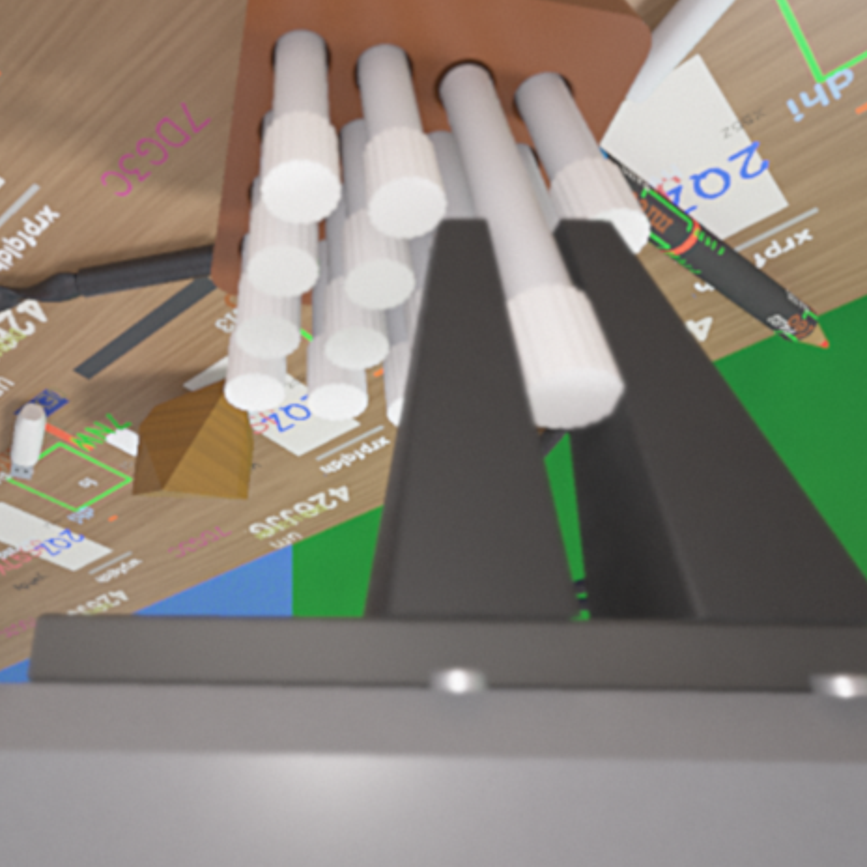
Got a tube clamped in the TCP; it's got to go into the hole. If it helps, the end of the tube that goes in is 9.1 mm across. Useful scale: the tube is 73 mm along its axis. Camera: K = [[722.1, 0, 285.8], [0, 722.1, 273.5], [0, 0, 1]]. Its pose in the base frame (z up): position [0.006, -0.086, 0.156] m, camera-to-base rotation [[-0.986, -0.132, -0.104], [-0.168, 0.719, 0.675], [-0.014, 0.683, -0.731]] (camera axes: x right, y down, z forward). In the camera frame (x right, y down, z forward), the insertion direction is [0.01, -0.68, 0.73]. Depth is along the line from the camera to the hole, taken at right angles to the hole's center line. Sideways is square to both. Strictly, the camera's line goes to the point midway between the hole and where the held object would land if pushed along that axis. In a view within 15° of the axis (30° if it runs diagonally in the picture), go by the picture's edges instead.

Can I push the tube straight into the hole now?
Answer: Yes. It's lined up and straight, so slide it straight in.
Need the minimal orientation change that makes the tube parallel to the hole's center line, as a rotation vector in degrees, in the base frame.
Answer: [0, 0, 0]
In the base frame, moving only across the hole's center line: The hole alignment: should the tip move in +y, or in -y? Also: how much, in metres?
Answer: 0.0005 m +y
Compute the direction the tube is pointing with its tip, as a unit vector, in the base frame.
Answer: [0.00, 0.00, -1.00]
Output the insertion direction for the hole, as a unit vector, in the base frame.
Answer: [0.00, 0.00, -1.00]
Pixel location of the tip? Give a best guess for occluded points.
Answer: [464, 85]
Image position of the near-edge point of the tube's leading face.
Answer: [458, 67]
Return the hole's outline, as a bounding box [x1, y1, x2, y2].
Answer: [434, 60, 494, 113]
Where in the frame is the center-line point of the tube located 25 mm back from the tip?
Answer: [490, 160]
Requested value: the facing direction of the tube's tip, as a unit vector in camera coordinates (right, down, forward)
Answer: [0.01, -0.68, 0.73]
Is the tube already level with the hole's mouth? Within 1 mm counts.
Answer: yes
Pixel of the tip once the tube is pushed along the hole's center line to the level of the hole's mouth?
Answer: [464, 85]
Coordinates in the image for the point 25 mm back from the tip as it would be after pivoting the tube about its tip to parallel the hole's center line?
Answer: [490, 160]
